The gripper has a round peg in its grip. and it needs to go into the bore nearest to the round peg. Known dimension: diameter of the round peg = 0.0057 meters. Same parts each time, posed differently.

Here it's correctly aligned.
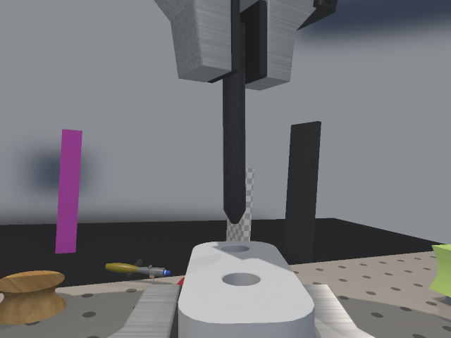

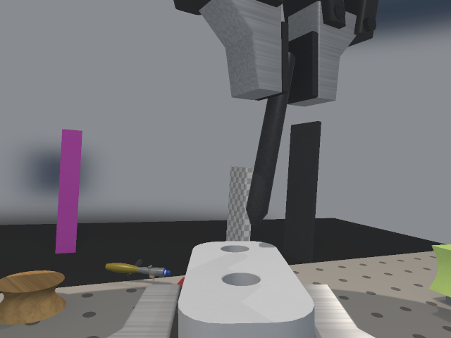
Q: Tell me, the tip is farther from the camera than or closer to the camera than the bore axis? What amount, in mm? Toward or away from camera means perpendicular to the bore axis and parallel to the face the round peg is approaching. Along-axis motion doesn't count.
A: Farther, 0.3 mm
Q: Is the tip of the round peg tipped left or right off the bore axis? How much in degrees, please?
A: Left, 12°
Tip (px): [254, 224]
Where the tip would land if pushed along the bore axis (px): [254, 248]

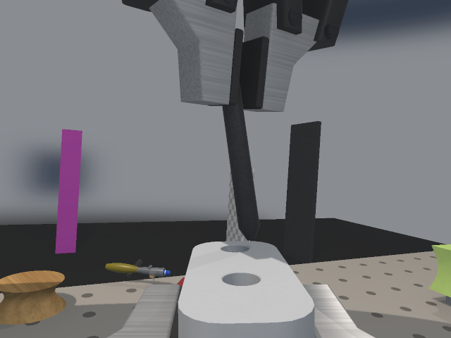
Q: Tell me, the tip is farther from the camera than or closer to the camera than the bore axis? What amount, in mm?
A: Farther, 3.1 mm
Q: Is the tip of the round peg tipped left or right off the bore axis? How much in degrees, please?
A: Right, 7°
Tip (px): [250, 240]
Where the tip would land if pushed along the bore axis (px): [250, 245]

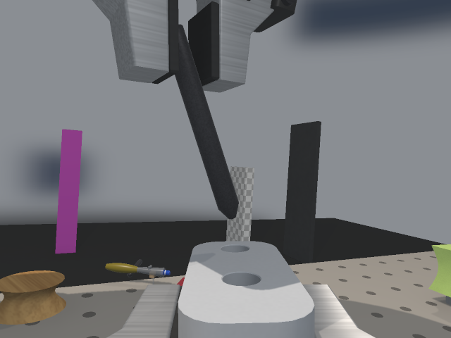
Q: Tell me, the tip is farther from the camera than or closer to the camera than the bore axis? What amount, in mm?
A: Farther, 1.9 mm
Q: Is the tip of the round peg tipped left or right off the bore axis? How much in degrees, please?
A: Right, 17°
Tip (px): [232, 218]
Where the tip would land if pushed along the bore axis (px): [232, 246]

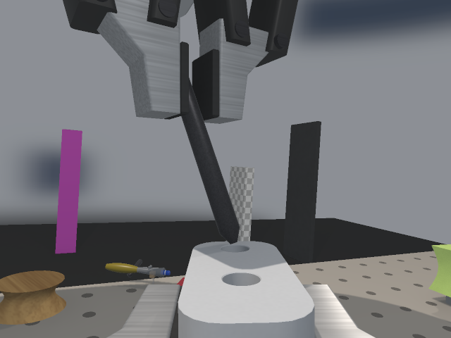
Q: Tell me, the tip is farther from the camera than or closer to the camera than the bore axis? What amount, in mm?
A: Farther, 3.2 mm
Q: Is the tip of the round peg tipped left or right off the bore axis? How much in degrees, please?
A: Right, 18°
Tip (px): [233, 243]
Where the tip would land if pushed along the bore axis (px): [233, 244]

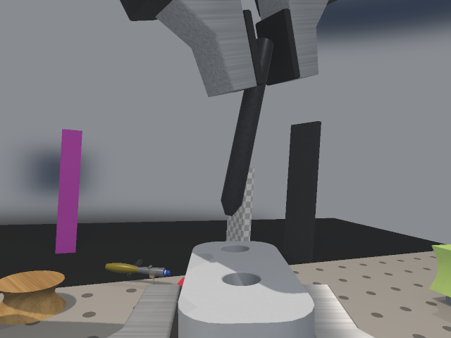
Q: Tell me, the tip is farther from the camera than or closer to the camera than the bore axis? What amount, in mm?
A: Farther, 1.9 mm
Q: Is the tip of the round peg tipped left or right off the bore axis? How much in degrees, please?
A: Left, 12°
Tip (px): [228, 215]
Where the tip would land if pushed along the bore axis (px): [228, 246]

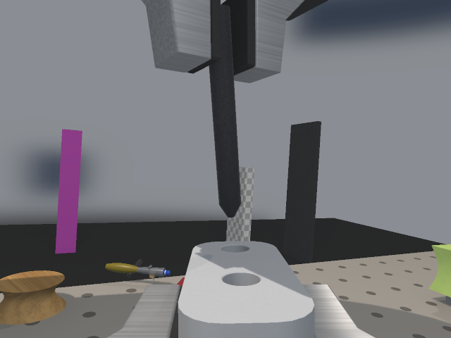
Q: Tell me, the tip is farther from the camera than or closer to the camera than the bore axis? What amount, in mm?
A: Farther, 1.2 mm
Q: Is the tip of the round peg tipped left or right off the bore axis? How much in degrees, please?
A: Right, 3°
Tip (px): [230, 216]
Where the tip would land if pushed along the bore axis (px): [231, 246]

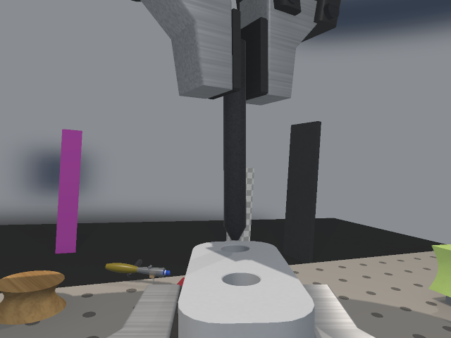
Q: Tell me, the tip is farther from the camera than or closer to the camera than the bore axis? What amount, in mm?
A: 0.0 mm
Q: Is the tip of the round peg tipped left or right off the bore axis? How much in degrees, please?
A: 0°
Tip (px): [235, 239]
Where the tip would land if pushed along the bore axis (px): [235, 248]
